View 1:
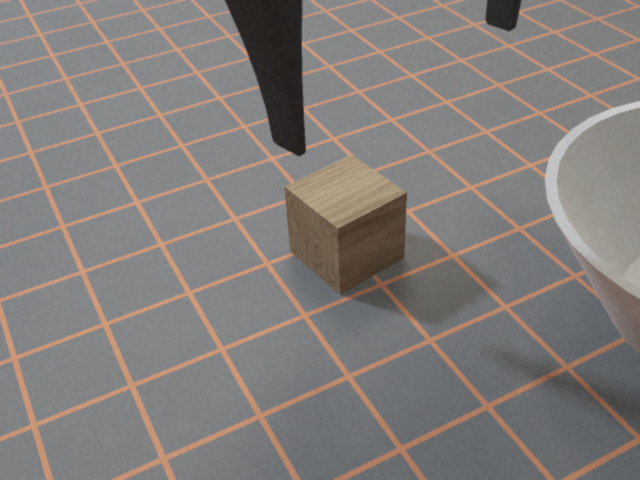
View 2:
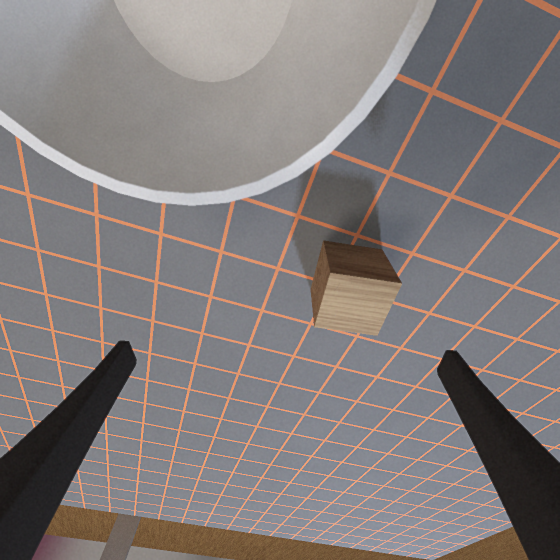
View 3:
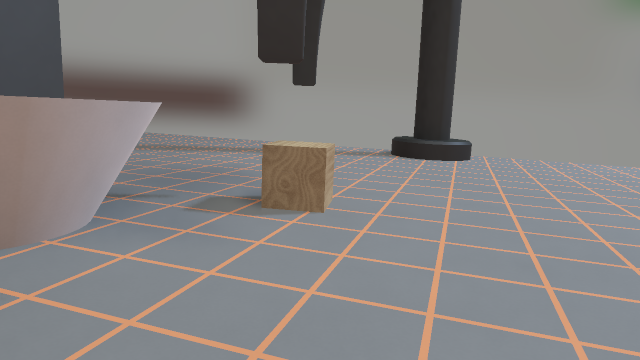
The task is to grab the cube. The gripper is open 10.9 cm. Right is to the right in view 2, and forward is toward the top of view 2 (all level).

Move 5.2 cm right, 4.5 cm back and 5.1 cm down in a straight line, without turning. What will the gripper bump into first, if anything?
Nothing
